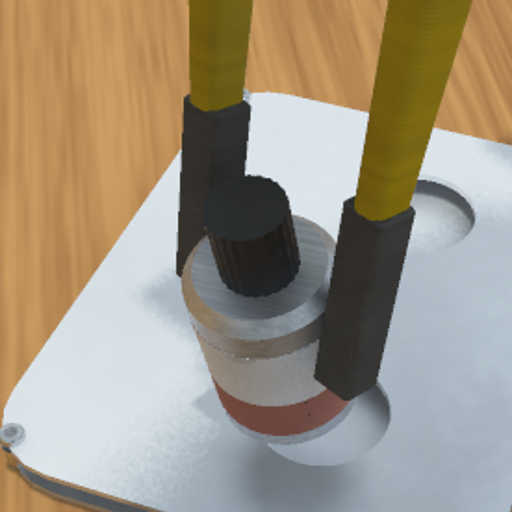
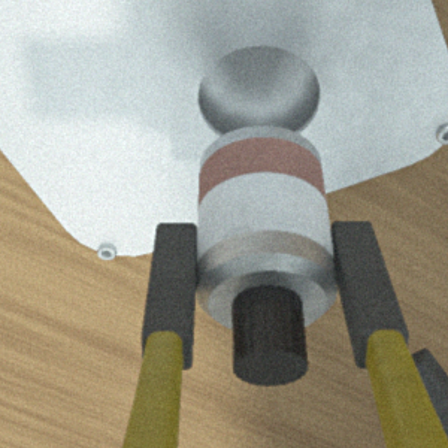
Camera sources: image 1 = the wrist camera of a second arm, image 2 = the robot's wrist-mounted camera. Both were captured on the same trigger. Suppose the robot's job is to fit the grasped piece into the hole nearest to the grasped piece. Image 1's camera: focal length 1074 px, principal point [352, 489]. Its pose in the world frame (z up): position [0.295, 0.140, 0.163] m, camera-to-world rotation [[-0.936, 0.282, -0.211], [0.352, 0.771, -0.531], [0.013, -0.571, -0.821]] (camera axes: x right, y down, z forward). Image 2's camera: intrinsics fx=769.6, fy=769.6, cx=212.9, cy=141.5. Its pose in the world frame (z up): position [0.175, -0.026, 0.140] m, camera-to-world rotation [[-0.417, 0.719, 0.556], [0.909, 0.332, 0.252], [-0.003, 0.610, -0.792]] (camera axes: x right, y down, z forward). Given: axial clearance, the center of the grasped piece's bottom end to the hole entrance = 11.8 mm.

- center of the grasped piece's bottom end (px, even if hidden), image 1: [291, 390]
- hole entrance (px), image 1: [322, 410]
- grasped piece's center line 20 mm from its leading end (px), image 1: [273, 320]
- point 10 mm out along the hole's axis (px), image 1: [321, 375]
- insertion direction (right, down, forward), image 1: [-0.01, 0.57, 0.82]
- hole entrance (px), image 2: [259, 99]
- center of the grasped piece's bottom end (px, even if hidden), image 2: [259, 161]
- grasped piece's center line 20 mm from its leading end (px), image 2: [263, 242]
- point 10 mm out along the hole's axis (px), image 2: [261, 127]
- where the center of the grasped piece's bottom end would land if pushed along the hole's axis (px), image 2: [257, 127]
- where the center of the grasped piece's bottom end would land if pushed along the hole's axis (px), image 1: [293, 432]
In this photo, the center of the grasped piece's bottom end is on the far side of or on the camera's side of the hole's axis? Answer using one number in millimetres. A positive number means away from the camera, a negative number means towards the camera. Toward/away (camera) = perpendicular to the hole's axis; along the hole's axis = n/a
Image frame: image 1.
-5
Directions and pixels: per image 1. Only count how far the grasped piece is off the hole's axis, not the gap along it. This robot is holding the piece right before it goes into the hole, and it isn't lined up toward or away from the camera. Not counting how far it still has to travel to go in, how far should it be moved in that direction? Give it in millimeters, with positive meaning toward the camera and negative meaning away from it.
-5 mm
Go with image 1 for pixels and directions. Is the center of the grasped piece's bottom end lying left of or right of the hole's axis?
left
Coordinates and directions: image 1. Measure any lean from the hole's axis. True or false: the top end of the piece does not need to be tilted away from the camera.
False
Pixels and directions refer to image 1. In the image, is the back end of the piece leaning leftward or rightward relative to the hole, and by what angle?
Leftward, 6°
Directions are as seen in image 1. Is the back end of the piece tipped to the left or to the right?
left
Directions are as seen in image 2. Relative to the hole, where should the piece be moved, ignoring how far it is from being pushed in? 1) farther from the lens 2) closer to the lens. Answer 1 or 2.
2
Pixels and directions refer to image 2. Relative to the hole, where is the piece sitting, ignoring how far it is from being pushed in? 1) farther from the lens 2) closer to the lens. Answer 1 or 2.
1
